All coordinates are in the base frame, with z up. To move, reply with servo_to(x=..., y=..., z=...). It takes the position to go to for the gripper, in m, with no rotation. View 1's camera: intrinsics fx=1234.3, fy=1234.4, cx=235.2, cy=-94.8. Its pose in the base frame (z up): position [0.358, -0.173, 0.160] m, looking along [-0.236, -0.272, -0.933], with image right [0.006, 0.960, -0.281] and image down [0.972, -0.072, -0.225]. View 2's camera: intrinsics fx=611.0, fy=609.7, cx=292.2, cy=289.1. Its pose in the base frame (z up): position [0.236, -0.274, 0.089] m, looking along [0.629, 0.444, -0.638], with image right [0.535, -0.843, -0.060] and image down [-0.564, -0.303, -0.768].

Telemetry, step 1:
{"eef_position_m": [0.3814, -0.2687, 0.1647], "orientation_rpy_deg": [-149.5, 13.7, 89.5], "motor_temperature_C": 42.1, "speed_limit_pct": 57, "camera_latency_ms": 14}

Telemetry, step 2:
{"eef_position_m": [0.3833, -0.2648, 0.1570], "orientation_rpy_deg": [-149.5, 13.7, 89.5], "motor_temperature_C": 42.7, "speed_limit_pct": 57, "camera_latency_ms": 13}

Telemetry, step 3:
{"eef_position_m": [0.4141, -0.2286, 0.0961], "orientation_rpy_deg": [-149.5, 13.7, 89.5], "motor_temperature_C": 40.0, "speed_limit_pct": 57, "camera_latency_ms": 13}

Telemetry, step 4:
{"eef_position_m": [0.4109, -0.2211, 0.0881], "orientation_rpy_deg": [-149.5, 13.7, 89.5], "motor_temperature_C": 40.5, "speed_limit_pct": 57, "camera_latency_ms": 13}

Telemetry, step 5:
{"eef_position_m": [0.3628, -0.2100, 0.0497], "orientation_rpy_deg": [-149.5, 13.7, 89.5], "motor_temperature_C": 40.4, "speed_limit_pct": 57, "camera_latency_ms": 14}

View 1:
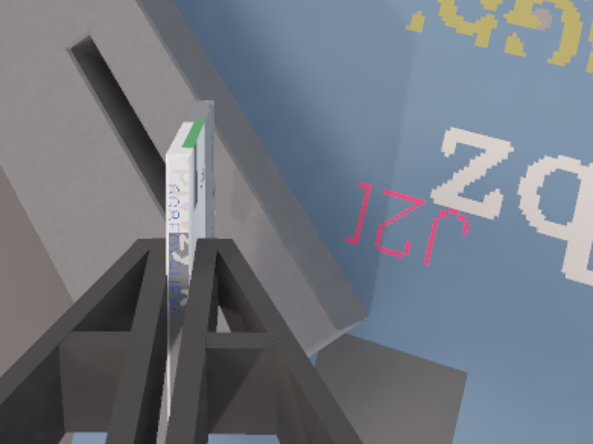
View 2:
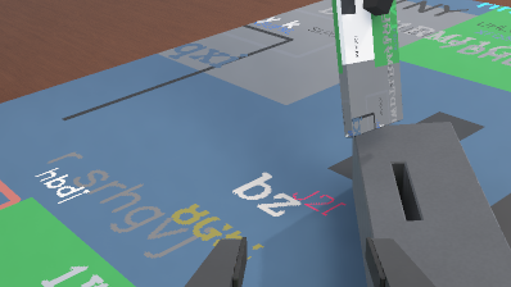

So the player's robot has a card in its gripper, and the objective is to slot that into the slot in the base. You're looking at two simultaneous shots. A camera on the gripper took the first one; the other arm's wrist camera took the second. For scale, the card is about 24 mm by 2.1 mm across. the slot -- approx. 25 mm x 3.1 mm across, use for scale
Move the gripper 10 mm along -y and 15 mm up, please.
servo_to(x=0.3628, y=-0.2200, z=0.0647)
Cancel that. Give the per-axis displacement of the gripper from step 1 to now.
[-0.0186, 0.0587, -0.1150]
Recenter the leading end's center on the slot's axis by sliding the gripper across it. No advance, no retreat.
servo_to(x=0.3530, y=-0.2224, z=0.0497)
